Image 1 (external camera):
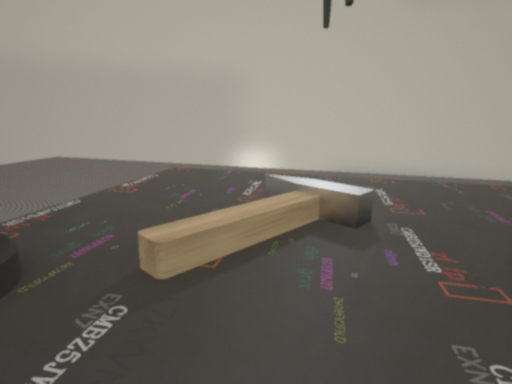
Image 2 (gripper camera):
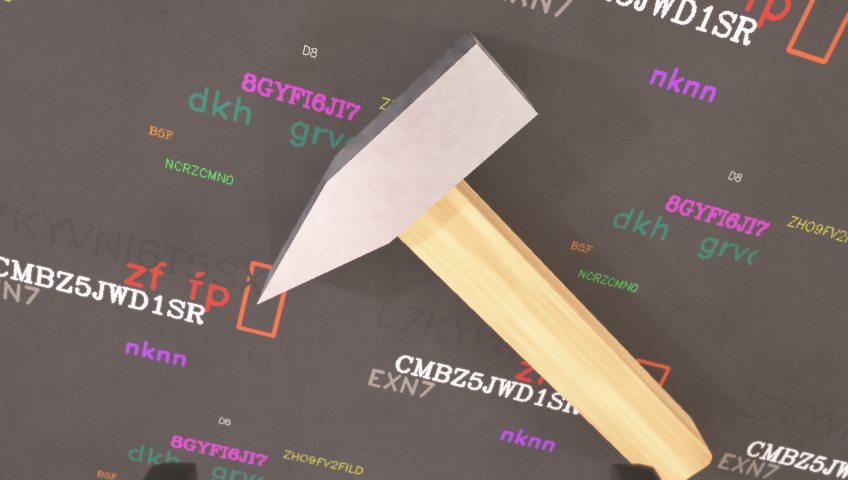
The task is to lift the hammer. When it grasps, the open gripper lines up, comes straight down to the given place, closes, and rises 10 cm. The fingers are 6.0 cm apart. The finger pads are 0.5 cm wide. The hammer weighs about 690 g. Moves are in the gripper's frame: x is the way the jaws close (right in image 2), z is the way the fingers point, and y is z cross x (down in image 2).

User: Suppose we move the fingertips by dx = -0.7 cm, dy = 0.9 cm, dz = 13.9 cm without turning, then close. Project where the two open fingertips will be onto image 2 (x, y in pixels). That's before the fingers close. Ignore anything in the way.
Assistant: (293, 197) and (478, 199)

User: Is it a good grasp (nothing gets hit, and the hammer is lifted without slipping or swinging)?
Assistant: No

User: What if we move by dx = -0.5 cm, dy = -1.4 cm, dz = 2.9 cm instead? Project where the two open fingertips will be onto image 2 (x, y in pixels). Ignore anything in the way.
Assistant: (202, 294) and (546, 297)

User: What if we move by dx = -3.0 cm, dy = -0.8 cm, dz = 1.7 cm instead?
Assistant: (35, 361) and (408, 363)
